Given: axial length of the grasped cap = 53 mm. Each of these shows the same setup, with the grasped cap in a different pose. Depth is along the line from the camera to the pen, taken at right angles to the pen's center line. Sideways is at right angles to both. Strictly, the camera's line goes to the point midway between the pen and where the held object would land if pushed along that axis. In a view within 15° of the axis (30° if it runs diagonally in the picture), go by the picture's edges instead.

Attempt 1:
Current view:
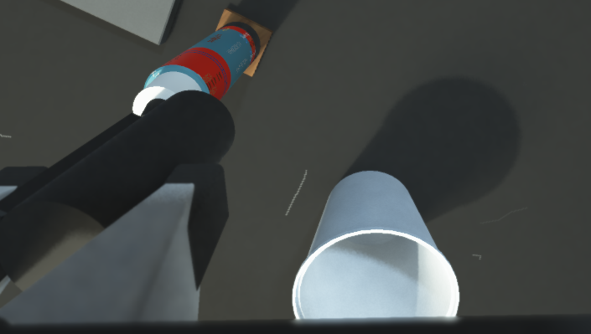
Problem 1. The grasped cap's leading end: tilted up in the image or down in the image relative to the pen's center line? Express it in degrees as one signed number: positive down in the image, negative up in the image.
-0.4
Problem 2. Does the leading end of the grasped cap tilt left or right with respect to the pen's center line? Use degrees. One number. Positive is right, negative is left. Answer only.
+4.2
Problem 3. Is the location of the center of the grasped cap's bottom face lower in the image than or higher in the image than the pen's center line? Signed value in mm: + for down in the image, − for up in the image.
+0.2
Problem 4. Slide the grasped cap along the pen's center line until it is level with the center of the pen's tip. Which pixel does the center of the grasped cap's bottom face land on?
(199, 124)
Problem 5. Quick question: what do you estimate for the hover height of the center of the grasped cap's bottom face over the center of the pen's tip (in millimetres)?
1.6 mm

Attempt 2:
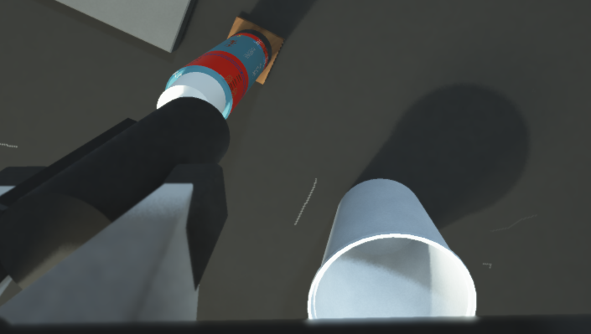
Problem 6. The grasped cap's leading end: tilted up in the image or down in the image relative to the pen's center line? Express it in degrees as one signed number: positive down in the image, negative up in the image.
+0.4
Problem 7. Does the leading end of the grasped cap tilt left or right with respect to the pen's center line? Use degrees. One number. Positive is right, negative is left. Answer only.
+3.1
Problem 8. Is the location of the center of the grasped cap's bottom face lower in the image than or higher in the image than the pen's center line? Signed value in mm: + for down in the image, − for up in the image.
+2.8
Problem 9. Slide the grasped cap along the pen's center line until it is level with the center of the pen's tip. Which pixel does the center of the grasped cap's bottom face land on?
(193, 132)
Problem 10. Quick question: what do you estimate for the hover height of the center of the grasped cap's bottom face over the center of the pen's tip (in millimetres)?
1.0 mm

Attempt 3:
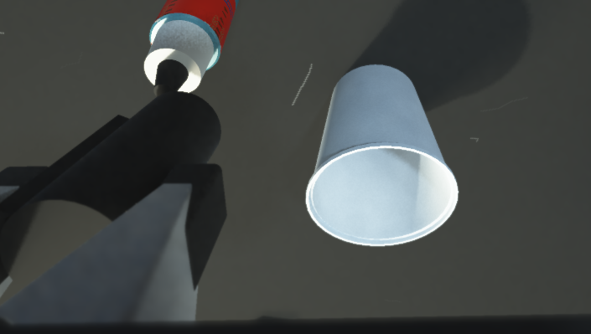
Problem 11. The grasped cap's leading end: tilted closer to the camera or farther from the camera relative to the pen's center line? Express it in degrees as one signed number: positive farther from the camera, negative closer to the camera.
+18.4
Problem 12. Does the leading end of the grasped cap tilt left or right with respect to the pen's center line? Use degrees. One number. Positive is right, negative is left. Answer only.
+9.7
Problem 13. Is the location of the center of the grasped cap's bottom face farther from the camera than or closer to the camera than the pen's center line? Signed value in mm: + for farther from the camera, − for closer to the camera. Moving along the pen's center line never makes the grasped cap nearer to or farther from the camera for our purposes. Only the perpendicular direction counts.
+3.4
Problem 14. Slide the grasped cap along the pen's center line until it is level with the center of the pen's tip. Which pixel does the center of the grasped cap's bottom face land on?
(188, 112)
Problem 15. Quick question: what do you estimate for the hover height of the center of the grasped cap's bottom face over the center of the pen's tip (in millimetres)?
5.8 mm
